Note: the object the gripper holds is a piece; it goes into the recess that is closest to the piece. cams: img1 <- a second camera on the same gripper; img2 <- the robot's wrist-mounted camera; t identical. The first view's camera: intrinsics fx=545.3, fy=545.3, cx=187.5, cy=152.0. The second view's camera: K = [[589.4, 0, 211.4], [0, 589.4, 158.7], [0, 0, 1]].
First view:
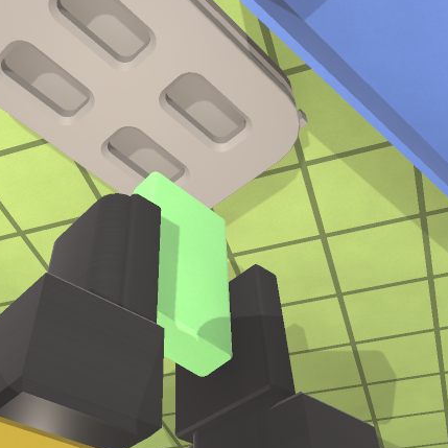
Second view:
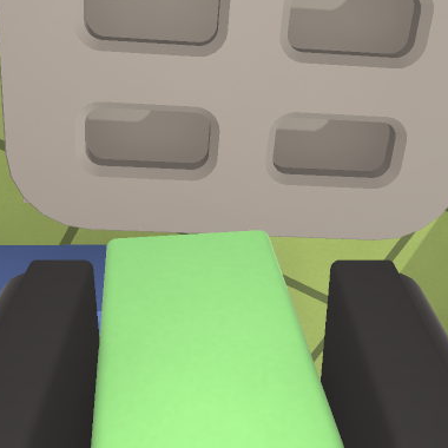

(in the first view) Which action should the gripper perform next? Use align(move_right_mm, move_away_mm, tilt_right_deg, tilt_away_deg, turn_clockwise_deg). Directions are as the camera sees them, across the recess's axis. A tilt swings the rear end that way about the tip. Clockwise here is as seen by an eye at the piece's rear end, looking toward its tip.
align(6.4, 5.2, 0, 5, 4)
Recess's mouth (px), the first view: (206, 114)
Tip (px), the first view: (180, 207)
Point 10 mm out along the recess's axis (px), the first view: (206, 132)
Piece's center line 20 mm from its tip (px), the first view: (176, 266)
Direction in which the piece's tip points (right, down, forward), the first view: [0.03, -0.53, 0.85]
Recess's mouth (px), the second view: (147, 142)
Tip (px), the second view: (188, 259)
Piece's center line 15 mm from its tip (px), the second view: (198, 334)
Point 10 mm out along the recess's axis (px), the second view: (144, 159)
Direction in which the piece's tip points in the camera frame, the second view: [-0.11, -0.44, 0.89]
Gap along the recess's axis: 48.1 mm
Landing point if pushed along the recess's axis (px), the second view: (185, 140)
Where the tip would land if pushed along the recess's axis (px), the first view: (185, 99)
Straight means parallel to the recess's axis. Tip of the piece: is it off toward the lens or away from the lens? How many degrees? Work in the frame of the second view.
Toward the lens, 3.8°
